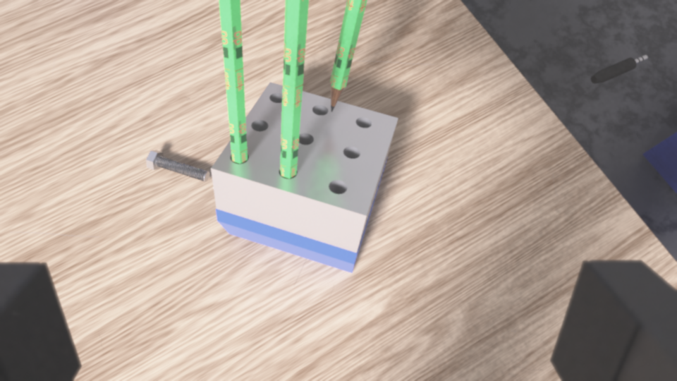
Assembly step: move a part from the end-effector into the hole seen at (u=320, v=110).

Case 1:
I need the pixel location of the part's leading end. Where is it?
(331, 111)
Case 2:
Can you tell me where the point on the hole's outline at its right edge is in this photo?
(328, 111)
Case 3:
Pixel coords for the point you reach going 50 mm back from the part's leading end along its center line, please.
(347, 41)
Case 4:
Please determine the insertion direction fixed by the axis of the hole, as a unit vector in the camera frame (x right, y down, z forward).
[-0.12, 0.65, 0.75]
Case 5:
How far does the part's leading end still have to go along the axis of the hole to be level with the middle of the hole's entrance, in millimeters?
7 mm
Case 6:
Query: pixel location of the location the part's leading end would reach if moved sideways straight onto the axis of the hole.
(321, 101)
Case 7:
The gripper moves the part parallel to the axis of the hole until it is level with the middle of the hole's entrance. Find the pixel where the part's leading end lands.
(330, 120)
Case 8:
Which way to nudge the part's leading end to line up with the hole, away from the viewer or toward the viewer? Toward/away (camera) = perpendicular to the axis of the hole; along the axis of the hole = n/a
Away
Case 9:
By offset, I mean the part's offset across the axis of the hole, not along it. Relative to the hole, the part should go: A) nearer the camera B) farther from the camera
B
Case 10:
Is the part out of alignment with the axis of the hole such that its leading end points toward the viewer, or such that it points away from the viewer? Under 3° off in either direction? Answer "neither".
Away
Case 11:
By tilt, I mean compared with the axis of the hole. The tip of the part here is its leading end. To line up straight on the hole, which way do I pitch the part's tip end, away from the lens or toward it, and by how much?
Toward the lens, 4°
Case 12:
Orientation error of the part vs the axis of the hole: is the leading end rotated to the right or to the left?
Left
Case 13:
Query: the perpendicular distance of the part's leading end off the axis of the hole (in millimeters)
11 mm
